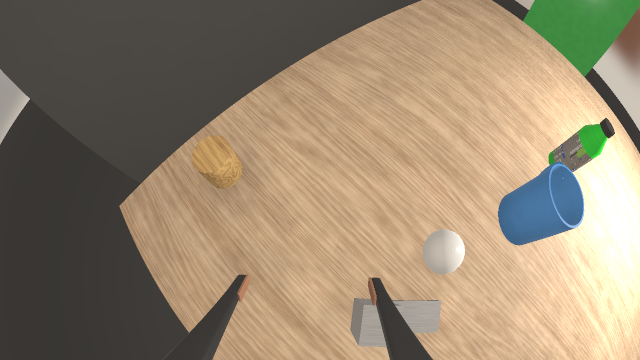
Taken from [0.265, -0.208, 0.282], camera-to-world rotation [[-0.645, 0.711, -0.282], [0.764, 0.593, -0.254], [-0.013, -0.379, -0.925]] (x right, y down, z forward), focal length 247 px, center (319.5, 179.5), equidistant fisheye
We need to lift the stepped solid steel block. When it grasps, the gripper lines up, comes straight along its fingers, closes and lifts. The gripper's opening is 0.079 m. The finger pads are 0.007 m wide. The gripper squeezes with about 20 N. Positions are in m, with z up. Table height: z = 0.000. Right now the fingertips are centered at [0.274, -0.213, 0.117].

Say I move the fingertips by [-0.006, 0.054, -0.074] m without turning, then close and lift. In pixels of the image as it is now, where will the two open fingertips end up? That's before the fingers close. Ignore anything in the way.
[319, 310] and [401, 306]

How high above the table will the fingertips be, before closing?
0.043 m

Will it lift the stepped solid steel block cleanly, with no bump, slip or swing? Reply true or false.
true
